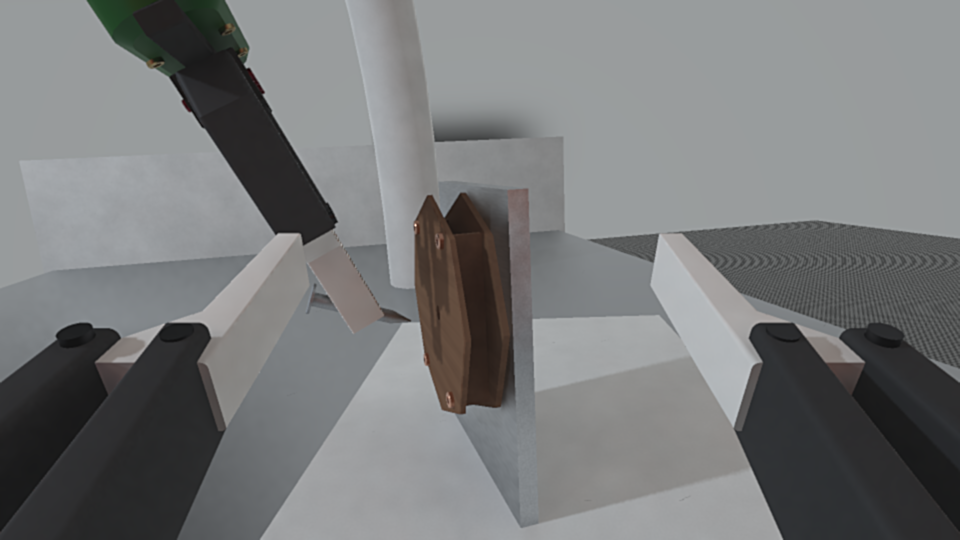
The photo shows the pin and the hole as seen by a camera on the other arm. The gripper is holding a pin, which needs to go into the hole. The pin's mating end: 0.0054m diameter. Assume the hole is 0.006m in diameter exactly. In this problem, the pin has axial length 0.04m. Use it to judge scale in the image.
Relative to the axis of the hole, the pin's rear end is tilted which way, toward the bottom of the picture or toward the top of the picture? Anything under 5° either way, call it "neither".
up
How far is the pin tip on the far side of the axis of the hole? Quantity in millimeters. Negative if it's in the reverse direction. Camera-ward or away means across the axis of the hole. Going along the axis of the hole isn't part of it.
6
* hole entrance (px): (438, 312)
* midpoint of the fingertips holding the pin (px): (367, 319)
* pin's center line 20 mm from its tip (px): (361, 310)
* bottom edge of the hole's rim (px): (439, 320)
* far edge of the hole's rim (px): (436, 312)
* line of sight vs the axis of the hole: 79°
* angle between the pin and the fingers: 44°
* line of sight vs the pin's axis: 76°
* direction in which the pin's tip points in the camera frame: [0.91, 0.25, 0.33]
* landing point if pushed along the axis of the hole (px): (435, 317)
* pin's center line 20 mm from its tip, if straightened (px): (360, 328)
